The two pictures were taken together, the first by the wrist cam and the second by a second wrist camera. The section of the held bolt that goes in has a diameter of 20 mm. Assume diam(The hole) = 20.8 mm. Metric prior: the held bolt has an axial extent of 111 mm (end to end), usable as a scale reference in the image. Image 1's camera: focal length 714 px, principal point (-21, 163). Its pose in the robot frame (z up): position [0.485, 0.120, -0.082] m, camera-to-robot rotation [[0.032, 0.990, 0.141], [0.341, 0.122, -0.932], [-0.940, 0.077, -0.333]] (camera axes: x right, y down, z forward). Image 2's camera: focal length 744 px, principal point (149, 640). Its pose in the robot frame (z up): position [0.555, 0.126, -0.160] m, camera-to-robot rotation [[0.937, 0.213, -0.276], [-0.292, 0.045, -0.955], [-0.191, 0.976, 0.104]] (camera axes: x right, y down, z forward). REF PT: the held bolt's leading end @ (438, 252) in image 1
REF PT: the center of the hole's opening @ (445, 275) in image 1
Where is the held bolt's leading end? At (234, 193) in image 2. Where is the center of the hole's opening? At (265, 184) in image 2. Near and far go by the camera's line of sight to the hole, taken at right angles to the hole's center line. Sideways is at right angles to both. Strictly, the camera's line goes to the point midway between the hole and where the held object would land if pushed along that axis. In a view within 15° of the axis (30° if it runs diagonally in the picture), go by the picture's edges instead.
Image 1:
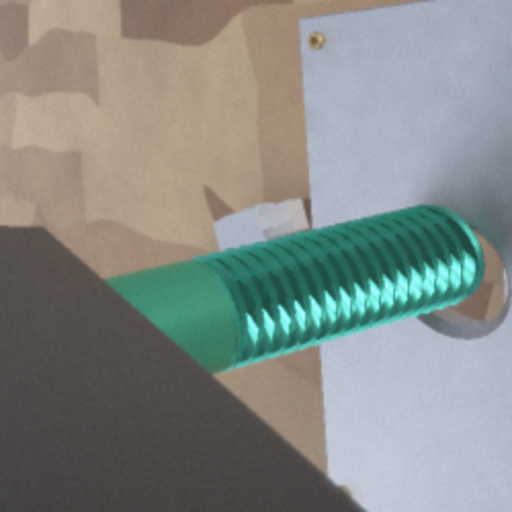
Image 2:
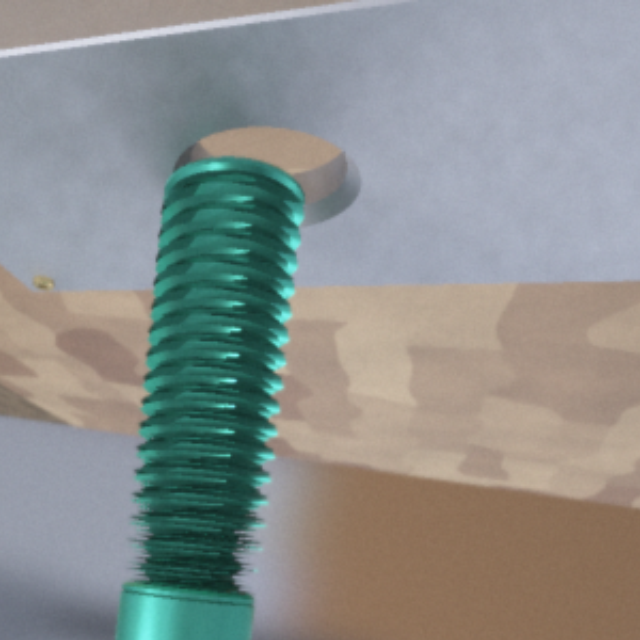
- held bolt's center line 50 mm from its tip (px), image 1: (224, 308)
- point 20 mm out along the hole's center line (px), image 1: (367, 298)
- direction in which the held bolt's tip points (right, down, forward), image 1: [0.94, -0.16, 0.31]
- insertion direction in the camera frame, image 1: [0.93, -0.16, 0.32]
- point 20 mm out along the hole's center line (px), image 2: (246, 338)
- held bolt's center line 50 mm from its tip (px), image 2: (192, 559)
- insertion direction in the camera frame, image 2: [0.12, -0.99, -0.08]
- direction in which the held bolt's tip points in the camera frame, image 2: [0.11, -0.99, -0.10]
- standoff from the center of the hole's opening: 0.3 mm
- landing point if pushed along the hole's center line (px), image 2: (234, 191)
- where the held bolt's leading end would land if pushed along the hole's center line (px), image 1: (439, 252)
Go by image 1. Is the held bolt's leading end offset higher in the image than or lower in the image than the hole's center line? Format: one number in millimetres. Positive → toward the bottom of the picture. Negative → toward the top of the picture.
-4.5
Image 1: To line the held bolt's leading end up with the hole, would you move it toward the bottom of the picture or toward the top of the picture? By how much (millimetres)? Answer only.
down, 4.5 mm
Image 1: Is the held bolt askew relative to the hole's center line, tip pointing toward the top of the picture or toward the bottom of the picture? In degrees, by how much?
0°
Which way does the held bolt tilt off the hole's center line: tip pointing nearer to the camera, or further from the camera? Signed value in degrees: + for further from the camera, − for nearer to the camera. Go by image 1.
-1
